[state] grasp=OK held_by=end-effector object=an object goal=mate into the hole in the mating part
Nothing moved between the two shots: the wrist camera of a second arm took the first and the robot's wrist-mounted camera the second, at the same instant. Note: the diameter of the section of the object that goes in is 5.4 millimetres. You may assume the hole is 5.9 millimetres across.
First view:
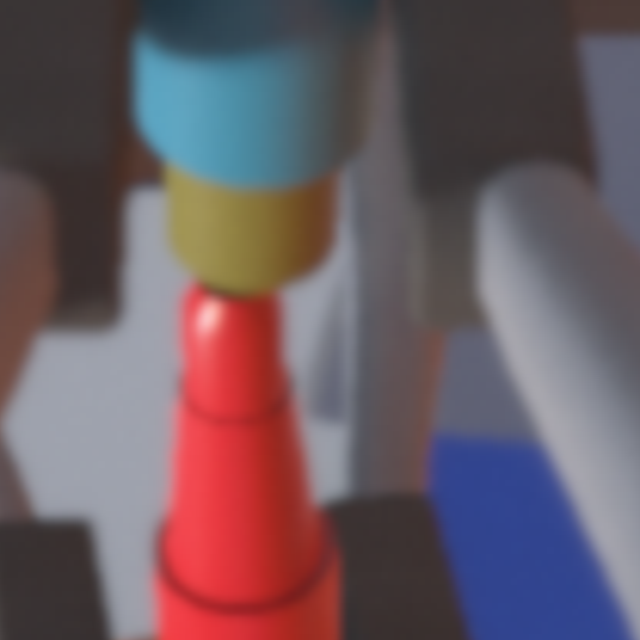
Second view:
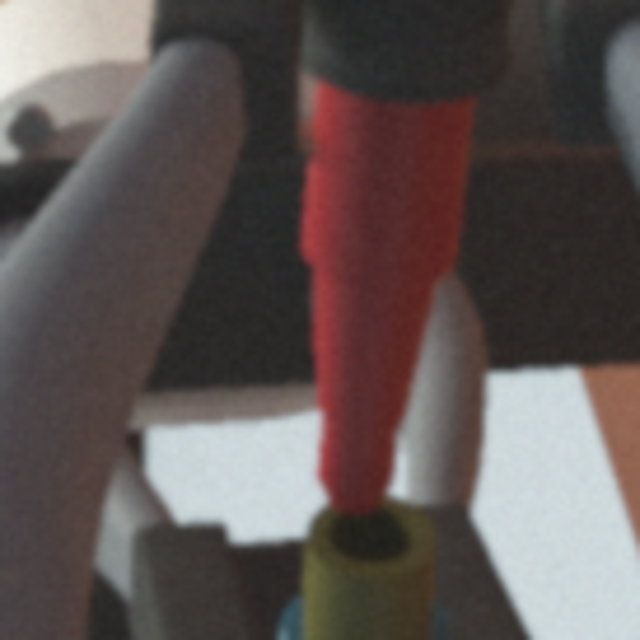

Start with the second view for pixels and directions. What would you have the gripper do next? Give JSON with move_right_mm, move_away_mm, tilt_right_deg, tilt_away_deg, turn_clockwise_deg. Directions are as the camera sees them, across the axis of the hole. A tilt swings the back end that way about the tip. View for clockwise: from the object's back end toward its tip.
{"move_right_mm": 1.3, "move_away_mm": -1.4, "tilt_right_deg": -3, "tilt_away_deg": -3, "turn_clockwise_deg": 0}
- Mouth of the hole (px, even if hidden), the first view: (252, 230)
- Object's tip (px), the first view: (231, 279)
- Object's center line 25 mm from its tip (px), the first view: (247, 610)
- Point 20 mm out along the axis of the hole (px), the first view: (241, 493)
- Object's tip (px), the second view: (353, 498)
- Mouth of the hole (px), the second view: (371, 534)
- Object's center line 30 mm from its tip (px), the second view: (393, 109)
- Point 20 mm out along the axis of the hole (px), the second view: (382, 288)
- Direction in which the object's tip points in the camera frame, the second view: [-0.10, 0.92, 0.39]
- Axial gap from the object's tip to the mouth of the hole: 1.8 mm
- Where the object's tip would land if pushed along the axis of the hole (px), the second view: (352, 520)
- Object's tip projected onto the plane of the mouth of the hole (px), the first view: (232, 253)
